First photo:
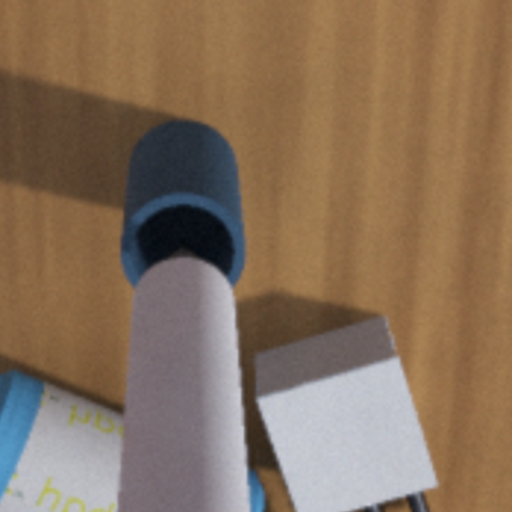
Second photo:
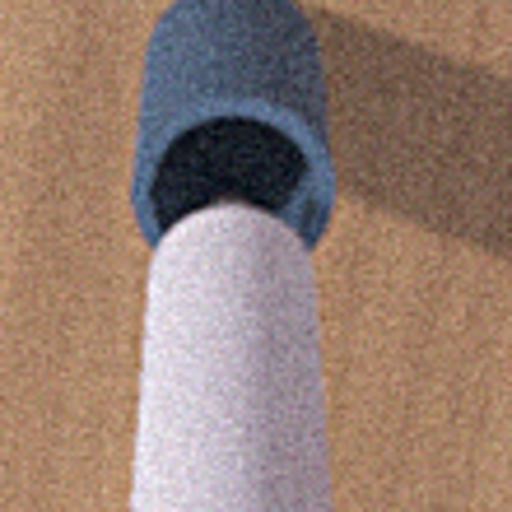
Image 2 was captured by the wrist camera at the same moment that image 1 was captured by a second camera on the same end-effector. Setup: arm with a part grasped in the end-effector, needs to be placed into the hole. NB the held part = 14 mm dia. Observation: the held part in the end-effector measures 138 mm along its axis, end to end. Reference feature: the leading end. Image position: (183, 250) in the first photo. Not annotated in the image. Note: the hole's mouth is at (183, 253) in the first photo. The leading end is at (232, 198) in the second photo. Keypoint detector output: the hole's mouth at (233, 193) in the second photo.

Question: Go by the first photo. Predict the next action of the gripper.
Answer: It's lined up and straight, so push it straight in.

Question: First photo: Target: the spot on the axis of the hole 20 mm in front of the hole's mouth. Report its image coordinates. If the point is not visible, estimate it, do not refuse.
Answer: (183, 309)

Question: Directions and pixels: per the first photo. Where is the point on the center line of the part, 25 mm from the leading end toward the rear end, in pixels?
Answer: (183, 322)

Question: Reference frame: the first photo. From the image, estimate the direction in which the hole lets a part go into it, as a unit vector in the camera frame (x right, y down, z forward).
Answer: [0.00, -0.39, 0.92]

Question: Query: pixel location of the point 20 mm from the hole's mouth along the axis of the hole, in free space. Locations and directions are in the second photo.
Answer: (233, 281)

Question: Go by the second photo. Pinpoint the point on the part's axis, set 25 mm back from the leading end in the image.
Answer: (232, 311)

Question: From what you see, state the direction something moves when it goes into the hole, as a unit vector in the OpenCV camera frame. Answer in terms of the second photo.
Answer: [0.00, -0.39, 0.92]

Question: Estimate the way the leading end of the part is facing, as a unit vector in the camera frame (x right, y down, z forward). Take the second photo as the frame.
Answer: [0.00, -0.39, 0.92]

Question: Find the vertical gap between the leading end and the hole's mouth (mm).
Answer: 0.2

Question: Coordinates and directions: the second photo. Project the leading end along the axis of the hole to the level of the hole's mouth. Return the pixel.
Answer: (232, 197)

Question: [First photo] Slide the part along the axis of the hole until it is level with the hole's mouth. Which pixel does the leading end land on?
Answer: (183, 250)
